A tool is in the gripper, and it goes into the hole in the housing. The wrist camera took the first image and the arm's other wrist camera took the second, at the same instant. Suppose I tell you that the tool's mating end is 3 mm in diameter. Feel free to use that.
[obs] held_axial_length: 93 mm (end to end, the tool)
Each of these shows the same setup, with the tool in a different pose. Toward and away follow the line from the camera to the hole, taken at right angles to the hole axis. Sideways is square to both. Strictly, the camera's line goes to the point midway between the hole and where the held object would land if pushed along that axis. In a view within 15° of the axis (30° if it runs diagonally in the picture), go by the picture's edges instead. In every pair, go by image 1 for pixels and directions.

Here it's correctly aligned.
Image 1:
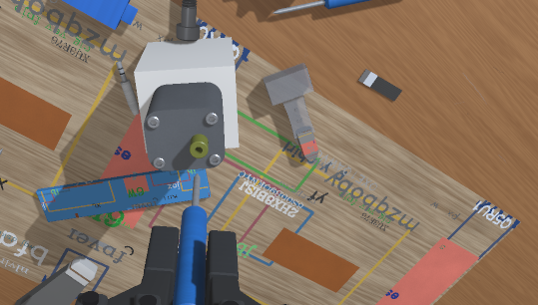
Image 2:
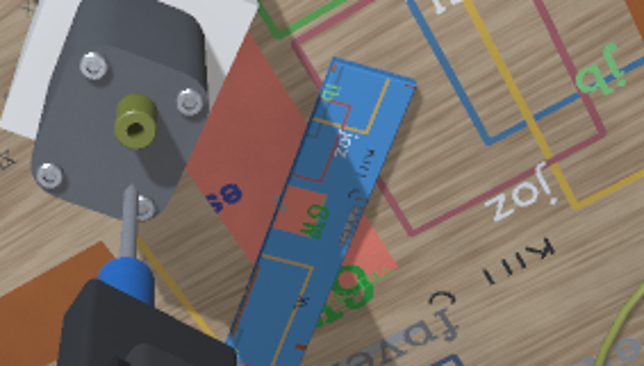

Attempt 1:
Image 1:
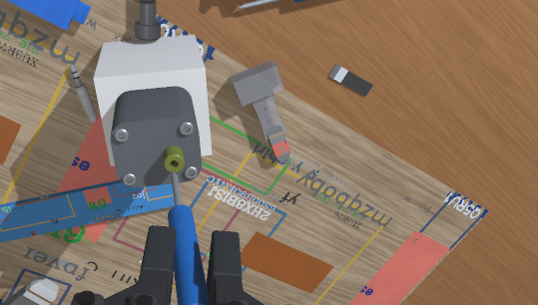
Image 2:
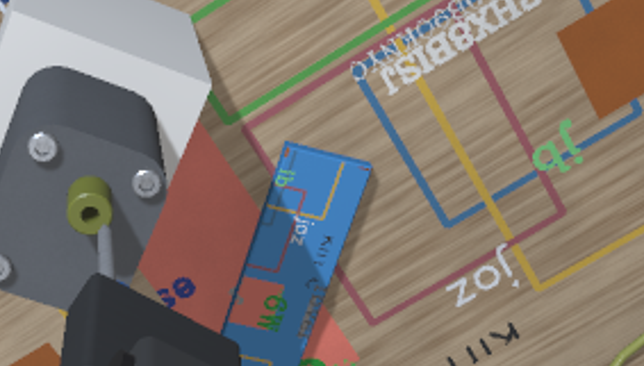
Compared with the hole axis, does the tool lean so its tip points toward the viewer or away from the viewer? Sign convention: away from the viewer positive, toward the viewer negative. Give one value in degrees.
0

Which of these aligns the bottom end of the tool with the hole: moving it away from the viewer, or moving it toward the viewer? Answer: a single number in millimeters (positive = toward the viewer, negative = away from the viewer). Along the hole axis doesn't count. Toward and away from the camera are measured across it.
3.4

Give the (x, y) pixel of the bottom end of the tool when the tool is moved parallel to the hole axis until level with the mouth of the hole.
[173, 171]

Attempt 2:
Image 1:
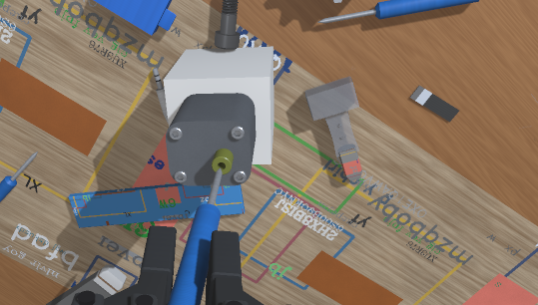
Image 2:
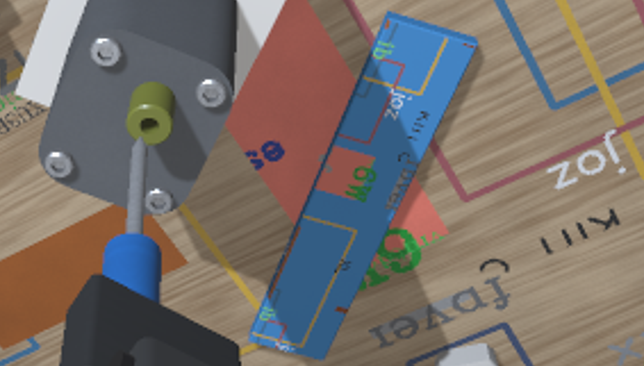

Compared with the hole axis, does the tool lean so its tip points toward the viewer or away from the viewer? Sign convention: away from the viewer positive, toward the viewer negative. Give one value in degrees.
-4

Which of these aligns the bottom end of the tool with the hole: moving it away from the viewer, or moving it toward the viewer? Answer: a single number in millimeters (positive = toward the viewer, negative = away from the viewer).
-1.4

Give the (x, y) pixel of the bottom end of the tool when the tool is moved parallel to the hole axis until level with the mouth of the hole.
[221, 163]

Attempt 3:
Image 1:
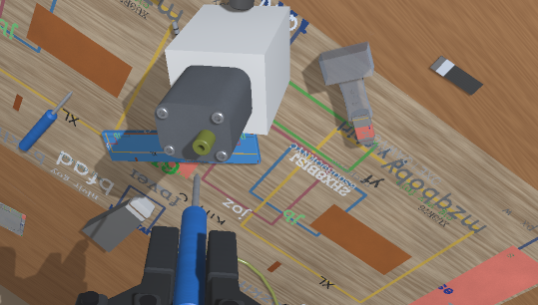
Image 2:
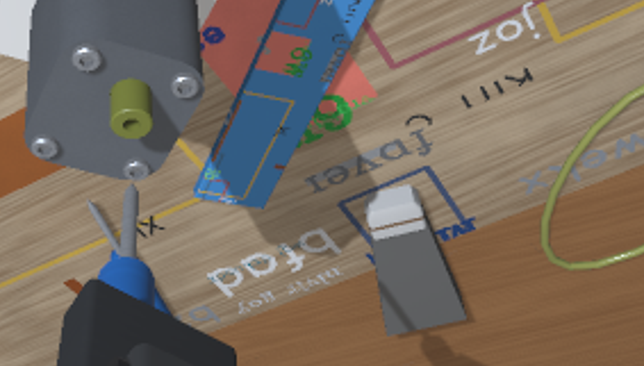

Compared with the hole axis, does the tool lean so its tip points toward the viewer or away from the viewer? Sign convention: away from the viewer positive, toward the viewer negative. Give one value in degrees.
18

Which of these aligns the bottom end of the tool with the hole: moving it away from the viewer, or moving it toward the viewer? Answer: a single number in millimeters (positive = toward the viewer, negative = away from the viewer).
-5.6

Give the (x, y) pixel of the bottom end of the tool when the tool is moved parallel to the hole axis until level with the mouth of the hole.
[212, 144]

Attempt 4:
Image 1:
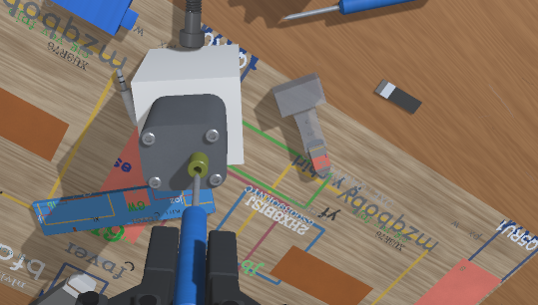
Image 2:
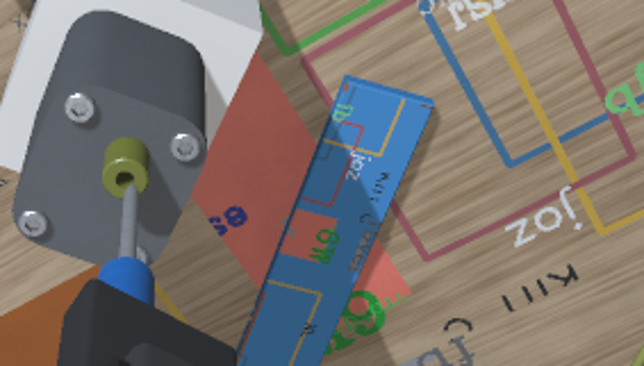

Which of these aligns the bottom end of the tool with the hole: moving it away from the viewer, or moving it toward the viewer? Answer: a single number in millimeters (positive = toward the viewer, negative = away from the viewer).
1.6

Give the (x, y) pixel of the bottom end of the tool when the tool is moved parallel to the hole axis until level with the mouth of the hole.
[197, 173]

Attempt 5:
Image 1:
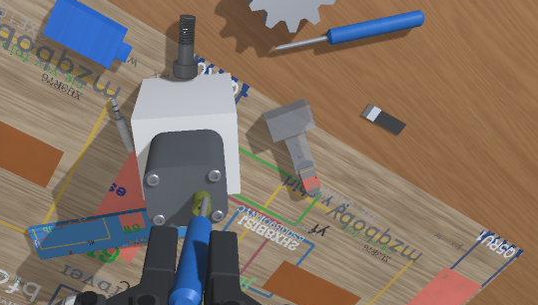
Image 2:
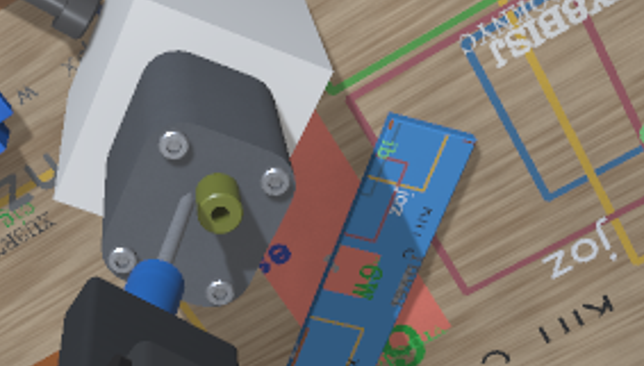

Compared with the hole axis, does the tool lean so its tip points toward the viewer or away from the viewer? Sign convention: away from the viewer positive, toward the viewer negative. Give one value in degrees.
11

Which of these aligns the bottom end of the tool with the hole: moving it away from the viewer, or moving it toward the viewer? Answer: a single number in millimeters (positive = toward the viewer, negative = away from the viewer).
-7.8

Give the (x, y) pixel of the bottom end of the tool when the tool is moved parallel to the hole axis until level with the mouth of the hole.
[205, 195]
